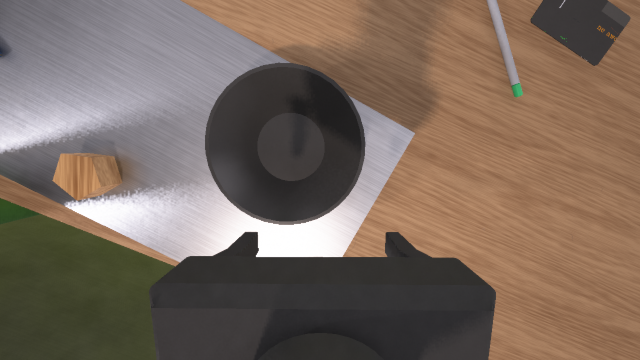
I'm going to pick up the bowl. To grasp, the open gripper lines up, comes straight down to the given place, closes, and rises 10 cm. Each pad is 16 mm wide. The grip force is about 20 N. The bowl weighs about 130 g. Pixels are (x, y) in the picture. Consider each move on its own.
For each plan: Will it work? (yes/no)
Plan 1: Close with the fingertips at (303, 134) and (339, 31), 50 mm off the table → no
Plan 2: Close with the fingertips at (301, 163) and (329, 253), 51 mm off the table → no
